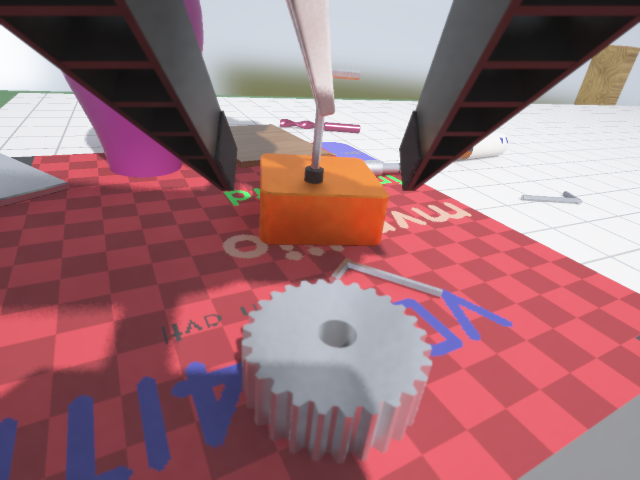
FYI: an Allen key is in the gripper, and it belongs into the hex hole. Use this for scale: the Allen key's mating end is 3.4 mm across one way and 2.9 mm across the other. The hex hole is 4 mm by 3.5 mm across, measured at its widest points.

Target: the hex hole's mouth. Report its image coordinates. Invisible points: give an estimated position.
(314, 168)
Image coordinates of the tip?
(315, 168)
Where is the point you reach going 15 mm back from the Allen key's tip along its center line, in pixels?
(318, 130)
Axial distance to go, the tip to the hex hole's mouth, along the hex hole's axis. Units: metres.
0.002 m
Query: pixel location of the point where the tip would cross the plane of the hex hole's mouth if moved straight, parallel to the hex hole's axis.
(314, 172)
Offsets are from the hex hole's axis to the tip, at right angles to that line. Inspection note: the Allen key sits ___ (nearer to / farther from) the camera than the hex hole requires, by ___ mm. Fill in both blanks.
Nearer to, 4 mm
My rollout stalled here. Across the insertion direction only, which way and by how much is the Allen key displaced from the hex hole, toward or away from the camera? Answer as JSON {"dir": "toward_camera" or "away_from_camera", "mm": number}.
{"dir": "toward_camera", "mm": 4}
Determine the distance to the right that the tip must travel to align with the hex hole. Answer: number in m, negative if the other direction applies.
0.000
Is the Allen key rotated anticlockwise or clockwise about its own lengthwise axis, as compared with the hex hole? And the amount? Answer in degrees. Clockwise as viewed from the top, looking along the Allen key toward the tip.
Hard to tell from this view: somewhere between 34° clockwise and 20° anticlockwise. I'd look again from closer, or from another side.
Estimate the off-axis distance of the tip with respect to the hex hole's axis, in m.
0.004 m
